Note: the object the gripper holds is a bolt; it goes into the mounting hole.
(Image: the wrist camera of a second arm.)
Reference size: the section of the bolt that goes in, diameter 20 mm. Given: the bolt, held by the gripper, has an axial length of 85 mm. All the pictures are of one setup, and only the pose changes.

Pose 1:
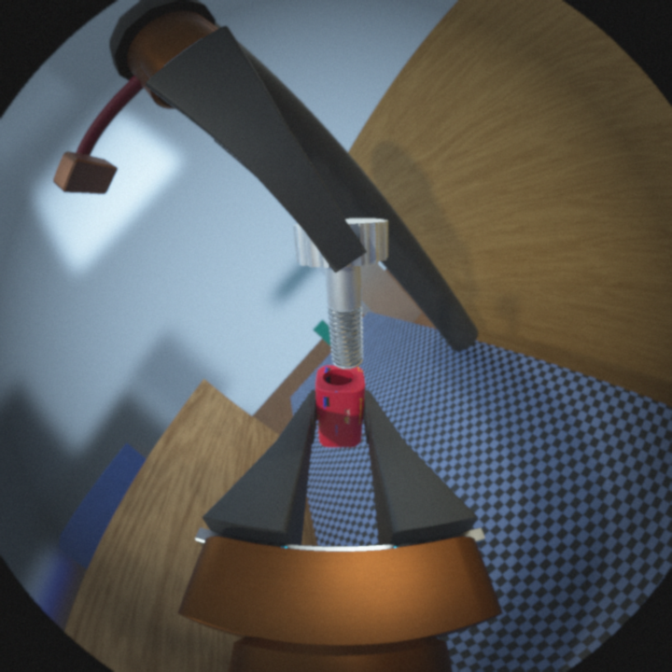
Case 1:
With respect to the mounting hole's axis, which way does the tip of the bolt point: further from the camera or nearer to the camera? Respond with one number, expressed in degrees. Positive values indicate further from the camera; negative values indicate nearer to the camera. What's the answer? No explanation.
7
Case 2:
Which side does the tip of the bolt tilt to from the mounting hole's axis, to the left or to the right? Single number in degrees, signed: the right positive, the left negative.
3
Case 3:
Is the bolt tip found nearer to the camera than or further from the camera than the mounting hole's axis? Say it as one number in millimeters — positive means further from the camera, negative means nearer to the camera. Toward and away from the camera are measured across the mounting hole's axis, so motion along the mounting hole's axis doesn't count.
3
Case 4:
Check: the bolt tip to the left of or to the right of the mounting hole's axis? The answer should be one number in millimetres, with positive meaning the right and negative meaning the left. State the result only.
6
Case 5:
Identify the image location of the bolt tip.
(347, 360)
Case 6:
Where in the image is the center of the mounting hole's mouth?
(338, 376)
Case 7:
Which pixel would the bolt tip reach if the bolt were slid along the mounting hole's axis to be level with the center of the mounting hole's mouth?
(347, 374)
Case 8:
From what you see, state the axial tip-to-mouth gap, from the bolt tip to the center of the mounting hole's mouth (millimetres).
11

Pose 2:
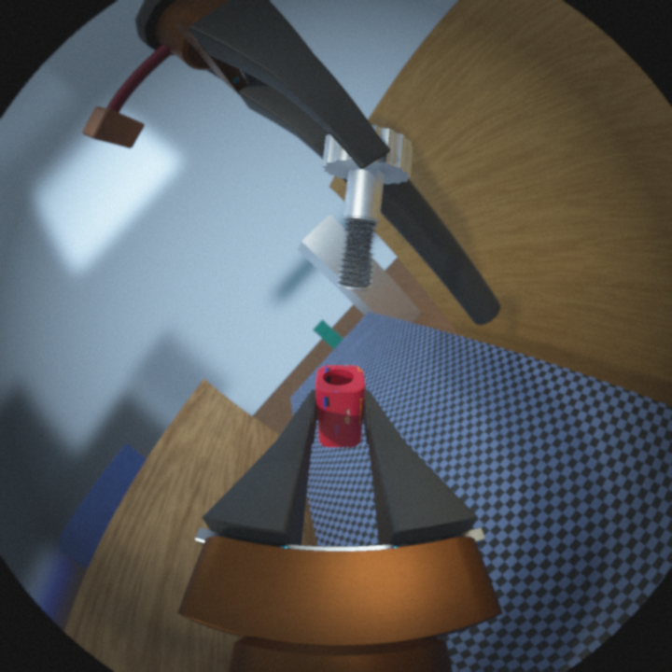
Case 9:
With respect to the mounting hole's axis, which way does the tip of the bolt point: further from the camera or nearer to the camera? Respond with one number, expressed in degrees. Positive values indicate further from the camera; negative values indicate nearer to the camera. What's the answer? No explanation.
-1
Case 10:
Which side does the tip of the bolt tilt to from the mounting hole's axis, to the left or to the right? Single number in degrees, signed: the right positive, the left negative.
-6
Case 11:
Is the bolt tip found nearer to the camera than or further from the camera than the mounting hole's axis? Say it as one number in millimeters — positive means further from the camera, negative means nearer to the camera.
1
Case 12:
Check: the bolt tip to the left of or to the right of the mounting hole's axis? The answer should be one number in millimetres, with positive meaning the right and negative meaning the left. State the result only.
9
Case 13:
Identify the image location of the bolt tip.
(353, 287)
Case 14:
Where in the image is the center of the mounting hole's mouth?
(338, 376)
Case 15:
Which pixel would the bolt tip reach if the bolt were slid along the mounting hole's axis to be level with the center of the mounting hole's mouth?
(352, 376)
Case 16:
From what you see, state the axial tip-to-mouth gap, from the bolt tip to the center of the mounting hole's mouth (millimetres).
58

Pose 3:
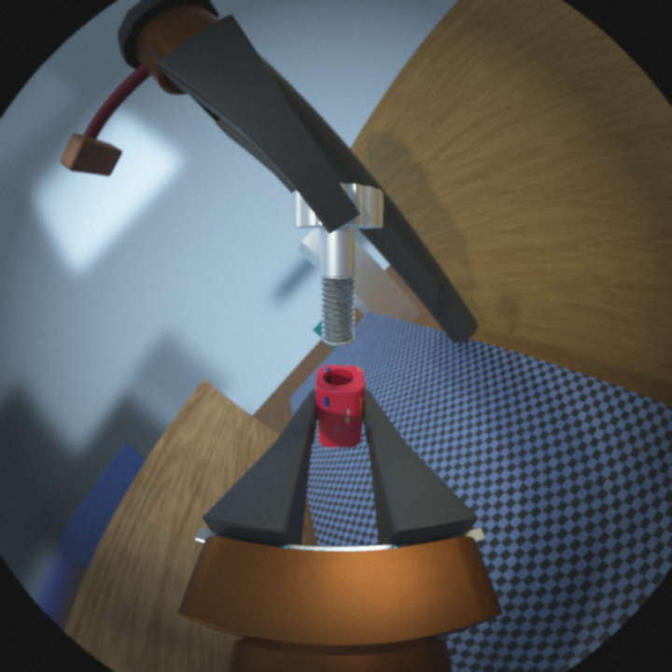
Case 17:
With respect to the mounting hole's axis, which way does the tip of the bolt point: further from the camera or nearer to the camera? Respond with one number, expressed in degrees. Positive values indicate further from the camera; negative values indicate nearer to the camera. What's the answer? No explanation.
0
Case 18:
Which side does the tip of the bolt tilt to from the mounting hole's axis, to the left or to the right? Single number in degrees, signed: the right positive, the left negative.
0
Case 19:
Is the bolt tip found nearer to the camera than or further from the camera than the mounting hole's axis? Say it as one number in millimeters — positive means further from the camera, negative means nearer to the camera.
0
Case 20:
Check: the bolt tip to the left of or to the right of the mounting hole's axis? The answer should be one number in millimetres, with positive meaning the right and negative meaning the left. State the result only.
0
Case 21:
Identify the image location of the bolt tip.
(338, 339)
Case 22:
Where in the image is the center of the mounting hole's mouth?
(338, 376)
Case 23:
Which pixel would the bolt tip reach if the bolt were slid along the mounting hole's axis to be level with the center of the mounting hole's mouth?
(338, 376)
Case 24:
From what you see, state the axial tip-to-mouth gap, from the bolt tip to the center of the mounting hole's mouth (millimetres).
27

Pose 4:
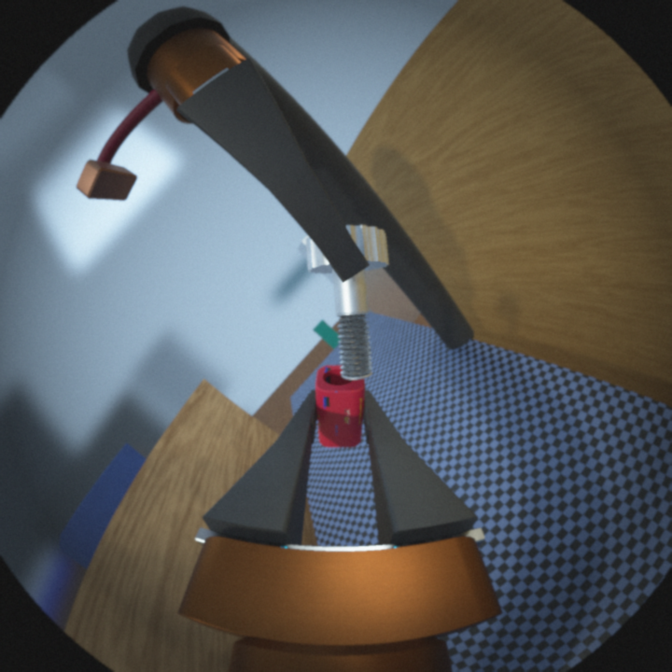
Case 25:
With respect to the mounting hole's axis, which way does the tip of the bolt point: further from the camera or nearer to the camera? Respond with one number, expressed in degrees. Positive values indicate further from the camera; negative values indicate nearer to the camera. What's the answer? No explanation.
-15
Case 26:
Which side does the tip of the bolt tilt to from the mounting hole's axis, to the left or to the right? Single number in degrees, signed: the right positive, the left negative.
5
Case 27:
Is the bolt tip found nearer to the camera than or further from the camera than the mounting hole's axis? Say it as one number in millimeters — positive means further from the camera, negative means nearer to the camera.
-6
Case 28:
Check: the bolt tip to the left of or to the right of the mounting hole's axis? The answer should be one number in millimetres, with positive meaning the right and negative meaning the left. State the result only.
12
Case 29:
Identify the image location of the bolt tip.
(356, 375)
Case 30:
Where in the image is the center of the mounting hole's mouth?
(338, 376)
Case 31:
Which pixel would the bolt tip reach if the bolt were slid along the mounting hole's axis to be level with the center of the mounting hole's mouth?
(356, 381)
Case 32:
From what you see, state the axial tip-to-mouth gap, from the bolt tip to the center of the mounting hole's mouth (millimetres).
5

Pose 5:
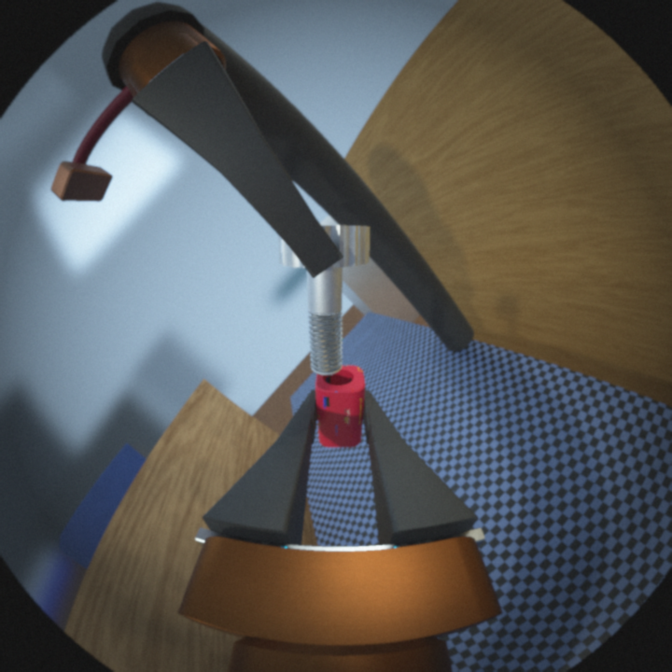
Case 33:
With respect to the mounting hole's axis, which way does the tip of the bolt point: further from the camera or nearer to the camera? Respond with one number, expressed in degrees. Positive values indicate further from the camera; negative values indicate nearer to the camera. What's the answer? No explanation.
2
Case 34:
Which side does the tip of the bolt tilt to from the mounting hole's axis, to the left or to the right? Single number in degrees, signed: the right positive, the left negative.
0
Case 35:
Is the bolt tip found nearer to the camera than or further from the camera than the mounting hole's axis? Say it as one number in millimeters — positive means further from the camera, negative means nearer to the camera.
-1
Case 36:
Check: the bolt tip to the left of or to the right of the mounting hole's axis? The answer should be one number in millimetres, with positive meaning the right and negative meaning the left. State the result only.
-7
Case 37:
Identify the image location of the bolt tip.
(326, 367)
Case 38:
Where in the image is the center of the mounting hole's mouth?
(338, 376)
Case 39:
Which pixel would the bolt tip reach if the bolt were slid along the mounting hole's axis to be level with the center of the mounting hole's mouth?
(326, 377)
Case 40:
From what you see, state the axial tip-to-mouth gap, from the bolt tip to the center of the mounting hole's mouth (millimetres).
7

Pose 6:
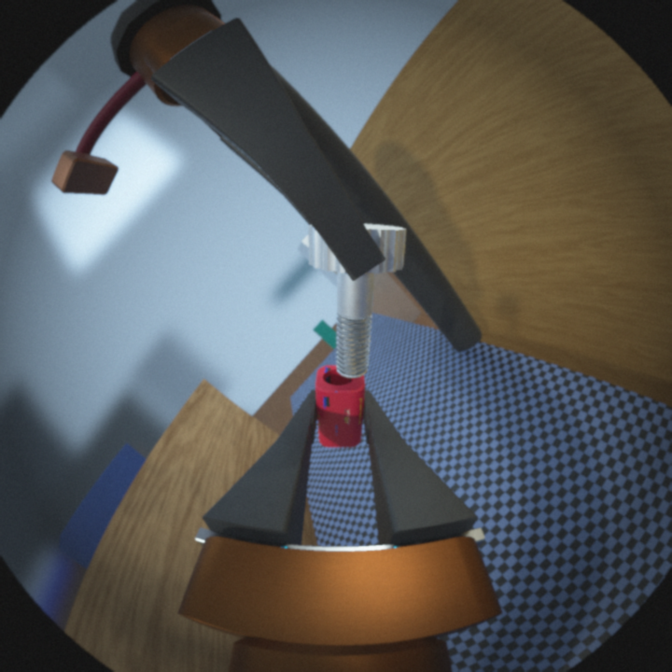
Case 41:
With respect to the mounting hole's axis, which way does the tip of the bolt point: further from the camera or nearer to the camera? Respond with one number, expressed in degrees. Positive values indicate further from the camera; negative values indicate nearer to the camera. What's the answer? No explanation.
6
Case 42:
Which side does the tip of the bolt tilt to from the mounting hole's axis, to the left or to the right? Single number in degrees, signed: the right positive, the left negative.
-1
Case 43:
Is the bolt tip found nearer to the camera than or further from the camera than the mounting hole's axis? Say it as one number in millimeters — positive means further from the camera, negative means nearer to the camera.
-3
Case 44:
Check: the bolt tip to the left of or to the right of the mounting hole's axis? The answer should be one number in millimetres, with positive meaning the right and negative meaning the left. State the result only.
9
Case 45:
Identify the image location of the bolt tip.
(352, 369)
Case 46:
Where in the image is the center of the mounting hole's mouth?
(338, 376)
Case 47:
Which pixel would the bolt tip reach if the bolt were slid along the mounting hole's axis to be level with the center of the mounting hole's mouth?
(351, 379)
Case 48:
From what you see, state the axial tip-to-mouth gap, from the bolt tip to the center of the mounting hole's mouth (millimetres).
8

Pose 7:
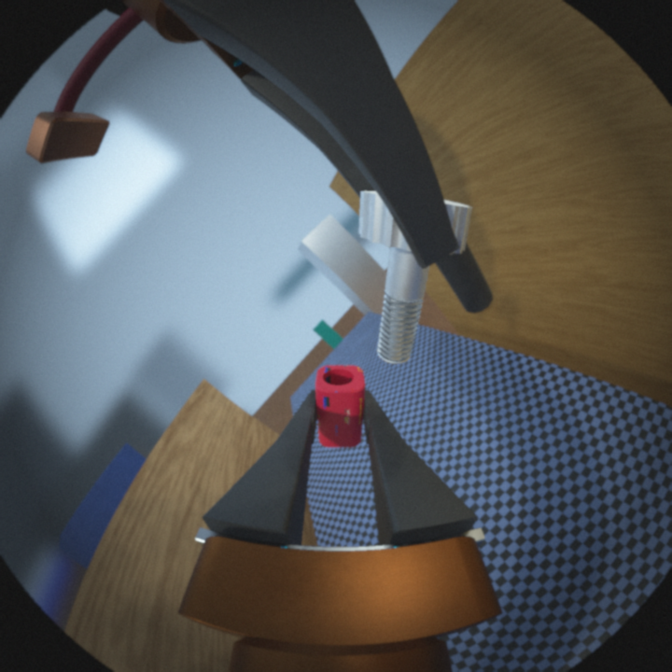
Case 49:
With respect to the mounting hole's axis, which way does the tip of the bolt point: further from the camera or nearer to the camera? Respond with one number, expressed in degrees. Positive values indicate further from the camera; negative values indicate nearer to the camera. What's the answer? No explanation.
13
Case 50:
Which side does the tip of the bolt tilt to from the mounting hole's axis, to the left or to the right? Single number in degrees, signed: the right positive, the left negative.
-3
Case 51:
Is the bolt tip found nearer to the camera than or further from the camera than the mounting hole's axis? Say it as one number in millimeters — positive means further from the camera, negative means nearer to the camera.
-9
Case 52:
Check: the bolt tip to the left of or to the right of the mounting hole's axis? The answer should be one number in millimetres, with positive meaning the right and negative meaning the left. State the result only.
33
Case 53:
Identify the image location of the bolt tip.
(393, 353)
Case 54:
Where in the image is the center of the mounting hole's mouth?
(338, 376)
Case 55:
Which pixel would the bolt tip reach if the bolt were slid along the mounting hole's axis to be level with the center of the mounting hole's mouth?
(390, 387)
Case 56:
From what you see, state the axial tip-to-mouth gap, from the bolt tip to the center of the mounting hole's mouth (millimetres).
23
